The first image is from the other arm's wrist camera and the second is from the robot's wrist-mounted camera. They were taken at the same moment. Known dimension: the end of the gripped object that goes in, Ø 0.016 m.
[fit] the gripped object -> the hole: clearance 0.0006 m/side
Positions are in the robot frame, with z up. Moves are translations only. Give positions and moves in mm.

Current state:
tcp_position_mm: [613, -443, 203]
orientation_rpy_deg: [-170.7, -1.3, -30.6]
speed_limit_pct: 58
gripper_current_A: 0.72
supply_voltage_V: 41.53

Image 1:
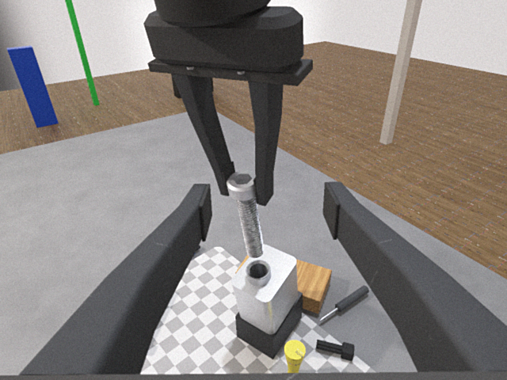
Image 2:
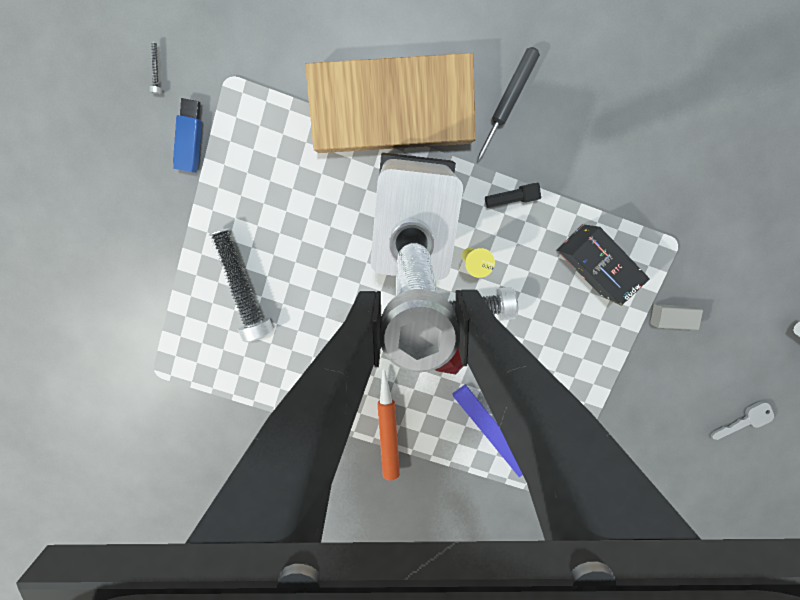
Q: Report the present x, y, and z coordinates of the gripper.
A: [613, -443, 203]
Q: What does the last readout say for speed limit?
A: 58%
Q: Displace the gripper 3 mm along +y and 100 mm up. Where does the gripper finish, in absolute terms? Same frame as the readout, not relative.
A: [613, -440, 303]
